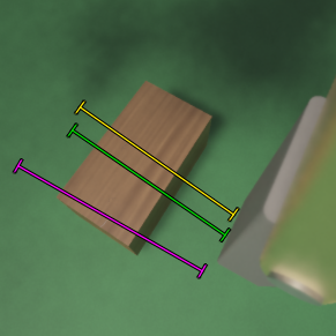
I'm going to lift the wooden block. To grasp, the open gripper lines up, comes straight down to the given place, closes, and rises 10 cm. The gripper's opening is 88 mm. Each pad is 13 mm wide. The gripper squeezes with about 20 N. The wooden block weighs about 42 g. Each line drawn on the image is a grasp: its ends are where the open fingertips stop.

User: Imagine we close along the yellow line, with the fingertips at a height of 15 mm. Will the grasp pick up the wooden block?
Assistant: Yes.
